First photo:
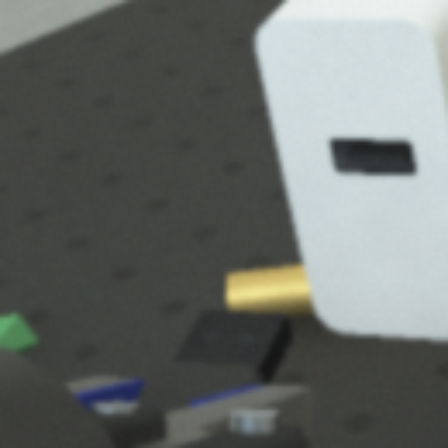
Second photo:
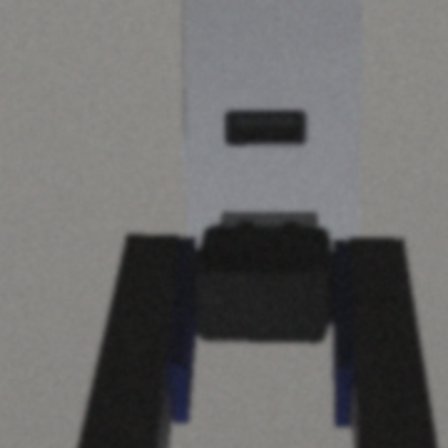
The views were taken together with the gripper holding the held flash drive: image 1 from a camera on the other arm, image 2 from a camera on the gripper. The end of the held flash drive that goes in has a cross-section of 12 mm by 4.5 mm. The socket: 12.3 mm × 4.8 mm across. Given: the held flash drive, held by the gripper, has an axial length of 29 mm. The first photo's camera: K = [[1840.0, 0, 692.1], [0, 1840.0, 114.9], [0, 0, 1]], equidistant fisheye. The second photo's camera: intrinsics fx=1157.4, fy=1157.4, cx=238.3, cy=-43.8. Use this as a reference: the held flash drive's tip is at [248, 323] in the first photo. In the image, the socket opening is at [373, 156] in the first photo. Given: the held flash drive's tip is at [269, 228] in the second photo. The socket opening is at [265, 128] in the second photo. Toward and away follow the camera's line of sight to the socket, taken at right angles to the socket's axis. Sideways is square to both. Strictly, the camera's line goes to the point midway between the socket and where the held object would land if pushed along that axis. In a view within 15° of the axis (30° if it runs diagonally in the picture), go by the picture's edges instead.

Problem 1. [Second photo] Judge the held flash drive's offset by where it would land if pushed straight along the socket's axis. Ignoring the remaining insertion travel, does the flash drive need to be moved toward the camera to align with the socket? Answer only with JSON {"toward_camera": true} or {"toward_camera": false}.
{"toward_camera": false}
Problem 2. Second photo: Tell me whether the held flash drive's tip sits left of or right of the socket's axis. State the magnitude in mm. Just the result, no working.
0.6 mm left
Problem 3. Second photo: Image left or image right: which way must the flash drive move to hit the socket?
Image right
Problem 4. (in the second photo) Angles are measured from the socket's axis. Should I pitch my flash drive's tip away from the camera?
No.
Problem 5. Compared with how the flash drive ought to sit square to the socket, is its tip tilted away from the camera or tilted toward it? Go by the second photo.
Away from the camera
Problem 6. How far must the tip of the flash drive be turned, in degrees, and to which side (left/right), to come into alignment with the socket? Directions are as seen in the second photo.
2.9 degrees, left
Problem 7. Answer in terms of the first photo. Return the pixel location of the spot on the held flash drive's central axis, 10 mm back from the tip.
[220, 374]
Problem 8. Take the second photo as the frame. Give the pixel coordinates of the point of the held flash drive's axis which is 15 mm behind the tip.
[265, 265]
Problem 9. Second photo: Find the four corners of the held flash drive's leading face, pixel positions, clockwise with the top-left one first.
[221, 210], [318, 211], [318, 247], [221, 246]
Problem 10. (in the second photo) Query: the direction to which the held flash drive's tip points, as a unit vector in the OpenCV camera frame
[0.06, -0.04, 1.00]
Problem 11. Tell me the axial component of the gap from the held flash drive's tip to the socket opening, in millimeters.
44.1
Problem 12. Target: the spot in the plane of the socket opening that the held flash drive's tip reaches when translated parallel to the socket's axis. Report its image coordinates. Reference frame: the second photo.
[261, 124]
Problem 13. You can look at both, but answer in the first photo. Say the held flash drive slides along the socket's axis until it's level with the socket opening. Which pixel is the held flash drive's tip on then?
[377, 160]
